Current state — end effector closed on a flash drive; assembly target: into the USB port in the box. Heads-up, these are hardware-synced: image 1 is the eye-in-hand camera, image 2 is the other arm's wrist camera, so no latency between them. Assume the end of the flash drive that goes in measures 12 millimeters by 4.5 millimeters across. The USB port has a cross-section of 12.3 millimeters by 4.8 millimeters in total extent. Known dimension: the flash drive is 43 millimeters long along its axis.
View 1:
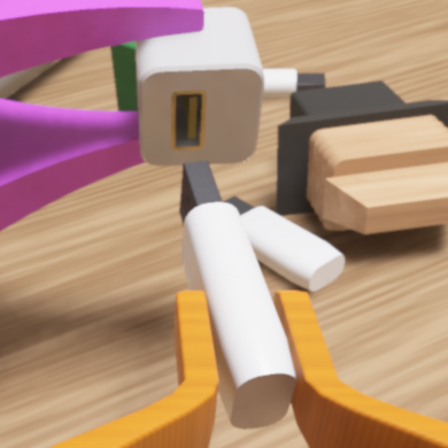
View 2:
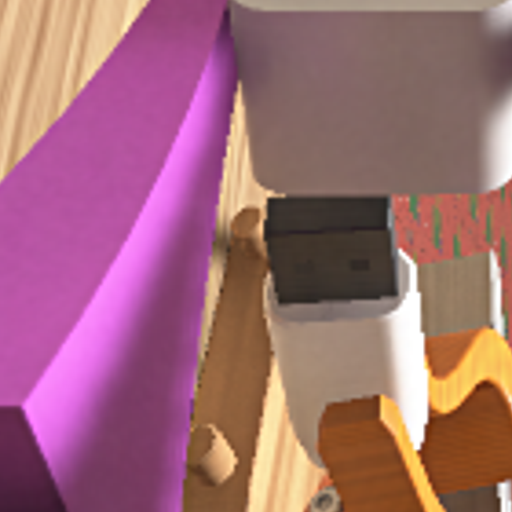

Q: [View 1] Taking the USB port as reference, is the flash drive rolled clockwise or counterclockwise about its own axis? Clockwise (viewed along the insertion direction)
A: Clockwise
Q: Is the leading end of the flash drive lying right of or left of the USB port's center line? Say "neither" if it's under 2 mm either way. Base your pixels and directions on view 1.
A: neither
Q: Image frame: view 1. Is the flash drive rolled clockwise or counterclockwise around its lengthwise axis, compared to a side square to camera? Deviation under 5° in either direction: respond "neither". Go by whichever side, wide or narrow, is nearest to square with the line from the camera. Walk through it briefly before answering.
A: Across its leading end, its midline runs from (180, 187) to (205, 185)
Square to the camera, that would run from (181, 190) to (205, 182)
So it's rolled about 17° clockwise
Answer: Clockwise
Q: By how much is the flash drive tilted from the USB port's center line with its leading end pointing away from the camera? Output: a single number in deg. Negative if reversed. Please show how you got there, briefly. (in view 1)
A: If it were straight, the flash drive would be seen about 44° from end-on
It's seen about 44° from end-on
Its back end leans 44 - 44 = 0°
Answer: 0
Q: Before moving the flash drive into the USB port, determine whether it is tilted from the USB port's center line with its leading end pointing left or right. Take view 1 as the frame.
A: Left
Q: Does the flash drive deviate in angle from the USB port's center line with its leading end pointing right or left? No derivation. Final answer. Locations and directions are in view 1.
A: Left
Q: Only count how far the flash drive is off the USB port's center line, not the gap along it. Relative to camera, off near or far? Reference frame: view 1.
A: Far
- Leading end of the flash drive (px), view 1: (193, 186)
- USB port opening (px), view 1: (188, 121)
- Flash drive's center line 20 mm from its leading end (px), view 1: (220, 271)
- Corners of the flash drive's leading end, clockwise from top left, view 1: (182, 161), (208, 159), (202, 209), (178, 211)
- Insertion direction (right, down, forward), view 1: [-0.01, -0.68, 0.73]
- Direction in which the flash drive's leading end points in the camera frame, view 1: [-0.14, -0.66, 0.74]
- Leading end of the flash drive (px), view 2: (327, 211)
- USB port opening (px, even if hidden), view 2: (388, 125)
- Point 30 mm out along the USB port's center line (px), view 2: (399, 341)
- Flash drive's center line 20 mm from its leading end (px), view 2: (346, 326)
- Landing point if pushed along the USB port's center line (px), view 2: (320, 124)
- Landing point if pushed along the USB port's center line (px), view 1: (187, 146)
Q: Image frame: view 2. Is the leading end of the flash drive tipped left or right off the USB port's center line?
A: Left
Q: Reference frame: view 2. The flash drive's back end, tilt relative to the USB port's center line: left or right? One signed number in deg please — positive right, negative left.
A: 2
